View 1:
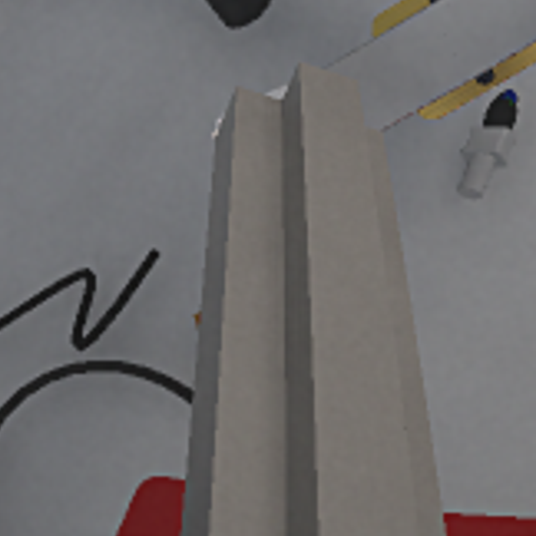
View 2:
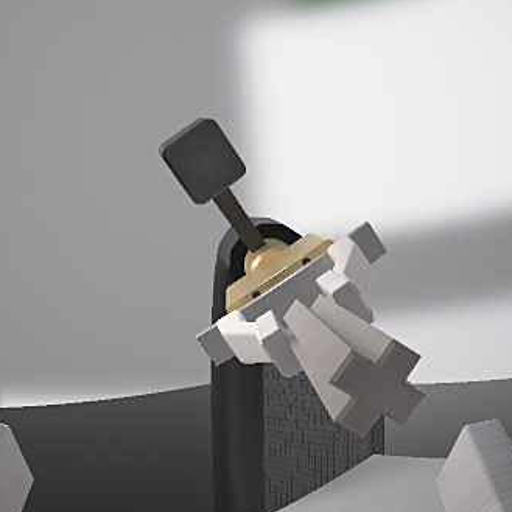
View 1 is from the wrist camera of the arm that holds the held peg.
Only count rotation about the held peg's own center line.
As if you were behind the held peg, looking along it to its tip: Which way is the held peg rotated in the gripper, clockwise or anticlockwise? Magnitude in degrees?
clockwise, 22 degrees
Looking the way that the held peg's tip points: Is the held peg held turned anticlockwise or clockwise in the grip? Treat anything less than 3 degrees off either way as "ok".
clockwise
